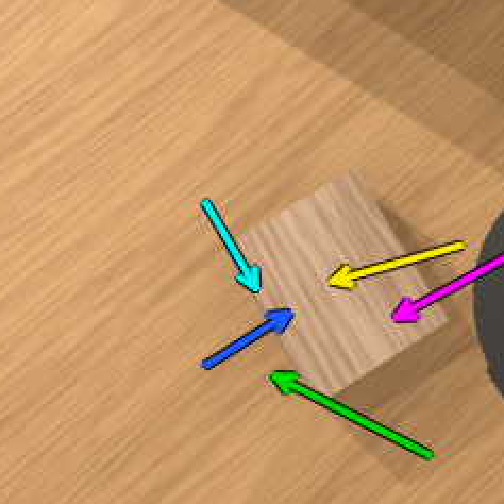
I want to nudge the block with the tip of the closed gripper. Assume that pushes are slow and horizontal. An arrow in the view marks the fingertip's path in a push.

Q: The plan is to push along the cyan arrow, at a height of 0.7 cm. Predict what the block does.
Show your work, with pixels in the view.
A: The push goes from (205, 203) to (256, 288).
In the view, it goes mostly down.
The center of mass is at (332, 284).
The push's line passes left of the center of mass.
Pushing down, left of the center of mass, turns it counterclockwise.
Answer: It slides, and turns counterclockwise by about 30° (seen from above).
